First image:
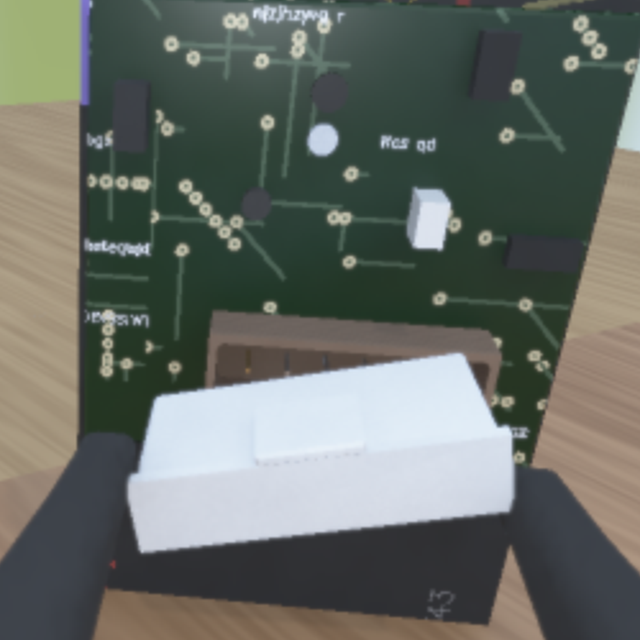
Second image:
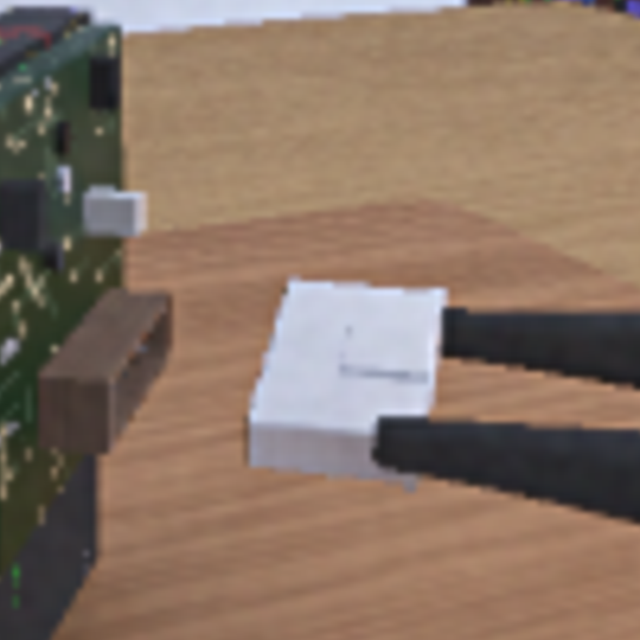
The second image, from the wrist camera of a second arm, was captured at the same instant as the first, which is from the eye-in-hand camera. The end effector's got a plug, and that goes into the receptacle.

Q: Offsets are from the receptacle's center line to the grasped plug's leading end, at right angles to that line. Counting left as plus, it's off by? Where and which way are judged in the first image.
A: 5.8 mm
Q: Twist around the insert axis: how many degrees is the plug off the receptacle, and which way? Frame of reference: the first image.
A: 14°, counterclockwise
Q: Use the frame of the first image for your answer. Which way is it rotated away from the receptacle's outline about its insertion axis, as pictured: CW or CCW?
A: CCW
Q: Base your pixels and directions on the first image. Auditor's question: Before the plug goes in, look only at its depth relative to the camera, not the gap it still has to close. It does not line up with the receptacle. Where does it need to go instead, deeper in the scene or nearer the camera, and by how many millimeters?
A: Deeper in the scene, 6.7 mm
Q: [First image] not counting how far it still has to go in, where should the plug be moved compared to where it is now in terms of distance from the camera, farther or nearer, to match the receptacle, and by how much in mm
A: farther, 6.7 mm
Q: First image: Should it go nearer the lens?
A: No
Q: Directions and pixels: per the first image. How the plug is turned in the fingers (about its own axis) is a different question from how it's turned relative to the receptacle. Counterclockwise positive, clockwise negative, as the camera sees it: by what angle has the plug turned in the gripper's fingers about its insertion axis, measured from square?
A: 14°
